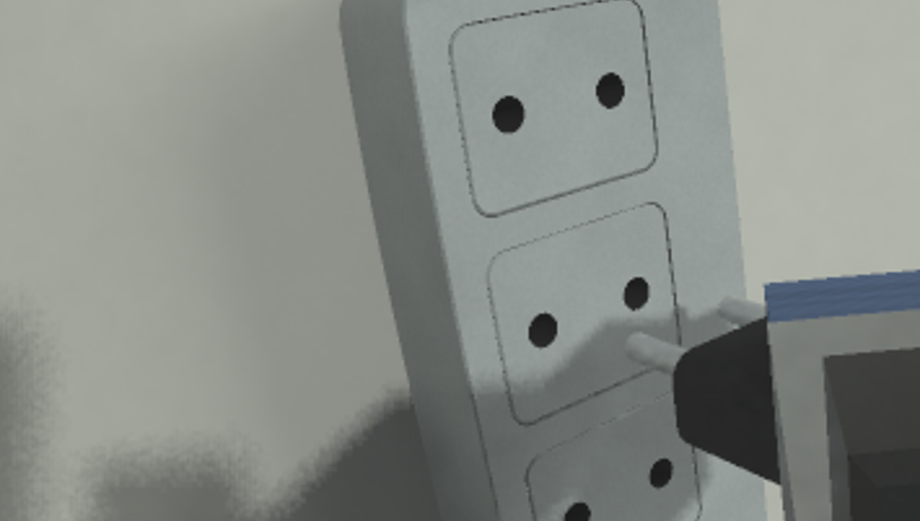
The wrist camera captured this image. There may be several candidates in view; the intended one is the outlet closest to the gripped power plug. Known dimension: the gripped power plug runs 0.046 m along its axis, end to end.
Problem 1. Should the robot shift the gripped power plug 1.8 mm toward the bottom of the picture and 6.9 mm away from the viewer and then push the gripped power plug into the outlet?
No. That move goes the wrong way. Shift the gripped power plug 1.8 mm toward the bottom of the picture and 6.9 mm toward the viewer. Then push it straight in.
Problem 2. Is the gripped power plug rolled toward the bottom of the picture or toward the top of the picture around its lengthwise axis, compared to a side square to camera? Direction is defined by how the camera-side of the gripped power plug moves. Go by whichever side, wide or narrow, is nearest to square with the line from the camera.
down
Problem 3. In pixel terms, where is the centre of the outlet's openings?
[591, 311]
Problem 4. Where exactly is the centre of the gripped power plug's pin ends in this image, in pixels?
[681, 326]
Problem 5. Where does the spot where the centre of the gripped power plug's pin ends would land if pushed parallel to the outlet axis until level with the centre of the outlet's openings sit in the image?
[625, 309]
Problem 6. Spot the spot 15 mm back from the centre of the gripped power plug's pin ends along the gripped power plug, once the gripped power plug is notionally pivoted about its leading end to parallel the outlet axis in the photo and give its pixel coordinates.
[750, 346]
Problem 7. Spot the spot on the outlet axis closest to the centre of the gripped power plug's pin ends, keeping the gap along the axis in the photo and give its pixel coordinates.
[646, 328]
